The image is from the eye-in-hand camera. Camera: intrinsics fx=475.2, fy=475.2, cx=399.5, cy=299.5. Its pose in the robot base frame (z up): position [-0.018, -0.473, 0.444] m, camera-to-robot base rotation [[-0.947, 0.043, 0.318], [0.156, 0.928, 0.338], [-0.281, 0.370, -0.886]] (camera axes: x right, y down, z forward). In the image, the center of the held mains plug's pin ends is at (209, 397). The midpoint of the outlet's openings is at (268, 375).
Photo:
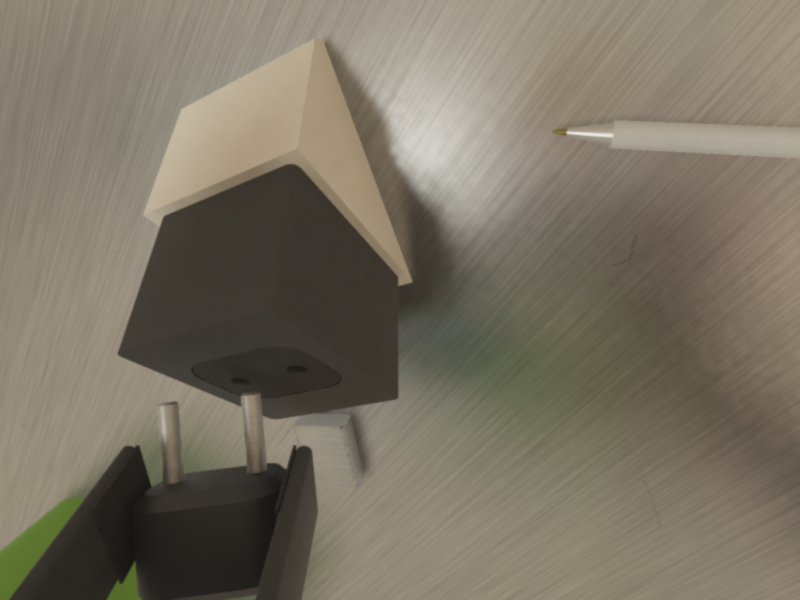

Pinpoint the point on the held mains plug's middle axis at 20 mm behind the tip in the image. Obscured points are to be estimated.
(216, 485)
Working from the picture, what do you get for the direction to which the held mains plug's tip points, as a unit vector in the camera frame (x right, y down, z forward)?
[-0.12, -0.99, 0.08]
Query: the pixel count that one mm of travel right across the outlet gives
3.8
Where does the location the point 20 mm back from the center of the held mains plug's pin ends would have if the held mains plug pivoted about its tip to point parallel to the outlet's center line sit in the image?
(189, 489)
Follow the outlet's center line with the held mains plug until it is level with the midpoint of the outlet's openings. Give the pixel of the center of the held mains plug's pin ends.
(218, 354)
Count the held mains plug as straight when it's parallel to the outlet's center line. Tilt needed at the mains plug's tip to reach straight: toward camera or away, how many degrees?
Away, 23°
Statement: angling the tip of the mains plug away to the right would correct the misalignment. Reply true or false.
true
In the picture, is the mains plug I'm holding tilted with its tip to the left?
Yes
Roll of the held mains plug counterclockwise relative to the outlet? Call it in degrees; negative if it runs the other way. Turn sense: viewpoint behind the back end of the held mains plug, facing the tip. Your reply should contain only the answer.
-26
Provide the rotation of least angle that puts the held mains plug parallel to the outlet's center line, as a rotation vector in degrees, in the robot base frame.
[27, 1, 4]
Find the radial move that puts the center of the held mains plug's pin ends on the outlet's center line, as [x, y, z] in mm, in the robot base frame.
[-4.3, 12.0, -10.3]
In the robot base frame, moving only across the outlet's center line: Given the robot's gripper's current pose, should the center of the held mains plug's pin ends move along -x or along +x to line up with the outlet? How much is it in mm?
4 mm -x
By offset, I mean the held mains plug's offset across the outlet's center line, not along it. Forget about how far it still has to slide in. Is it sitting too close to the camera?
Yes
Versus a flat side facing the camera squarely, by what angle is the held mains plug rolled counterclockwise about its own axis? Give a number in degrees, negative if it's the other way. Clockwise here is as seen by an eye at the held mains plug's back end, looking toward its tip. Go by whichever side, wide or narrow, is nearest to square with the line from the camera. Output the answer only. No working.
21
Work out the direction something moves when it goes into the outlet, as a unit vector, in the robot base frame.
[0.13, -0.62, -0.77]
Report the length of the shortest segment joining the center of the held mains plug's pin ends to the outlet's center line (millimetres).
16
